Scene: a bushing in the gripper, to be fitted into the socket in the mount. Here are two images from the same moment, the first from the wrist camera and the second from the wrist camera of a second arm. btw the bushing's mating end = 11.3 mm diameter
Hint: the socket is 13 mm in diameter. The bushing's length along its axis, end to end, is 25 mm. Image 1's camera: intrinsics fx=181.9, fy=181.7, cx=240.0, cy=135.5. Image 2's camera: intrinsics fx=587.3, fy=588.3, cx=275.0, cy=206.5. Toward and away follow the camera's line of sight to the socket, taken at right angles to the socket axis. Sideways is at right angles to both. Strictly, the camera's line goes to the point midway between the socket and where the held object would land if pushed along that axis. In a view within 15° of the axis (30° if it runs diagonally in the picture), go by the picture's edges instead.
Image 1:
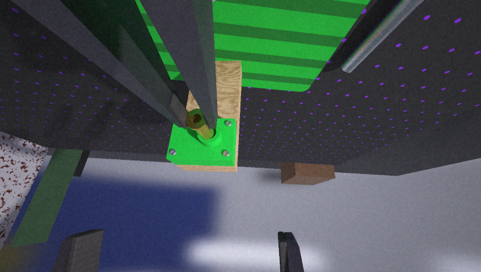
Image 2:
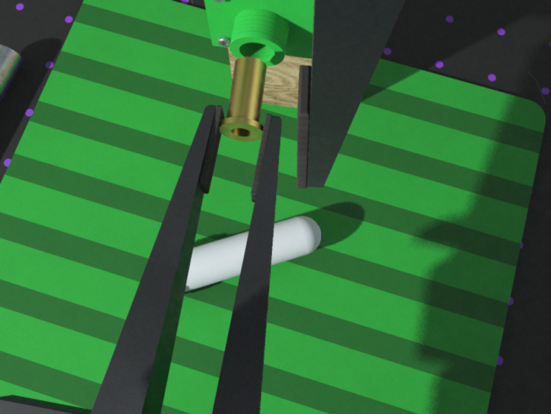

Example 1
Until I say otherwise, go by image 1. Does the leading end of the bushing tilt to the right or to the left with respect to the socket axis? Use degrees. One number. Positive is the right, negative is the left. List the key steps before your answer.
Leading end at (206, 133)
20 mm back along its center line: (198, 122)
If it were straight, that would be at (200, 121)
The difference has a component of 1.2 px to the left
At about 1.47 px/mm, that's 1.2 / 1.47 = 0.8 mm
Its tail end leans asin(0.8 / 20) = 2° that way, so its leading end points to the right
So: 2
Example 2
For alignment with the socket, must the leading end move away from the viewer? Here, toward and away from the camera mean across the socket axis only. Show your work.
Image 1: leading end at (206, 133), socket at (208, 132)
Image 2: leading end at (250, 65), socket at (257, 52)
Let g be the gap along the axis, d the offset away from image 1's camera, and s the offset to the right in image 1
s ≈ -1.8 mm
In image 1 it looks -0.2 mm out along the axis: 0.47 g + 0.88 d + 0.01 s = -0.2
In image 2 it looks 4.7 mm out along the axis: 0.87 g + 0.38 d + 0.31 s = 4.7
Solving: g = 8.0 mm, d = -4.5 mm
So: Yes
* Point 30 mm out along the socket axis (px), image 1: (198, 114)
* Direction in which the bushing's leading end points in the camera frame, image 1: [0.10, 0.37, 0.92]
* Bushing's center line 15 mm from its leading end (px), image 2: (245, 104)
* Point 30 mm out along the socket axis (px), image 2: (243, 129)
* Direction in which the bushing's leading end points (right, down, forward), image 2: [0.11, -0.95, 0.28]
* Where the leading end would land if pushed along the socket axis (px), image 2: (254, 45)
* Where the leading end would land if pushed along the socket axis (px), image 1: (209, 137)
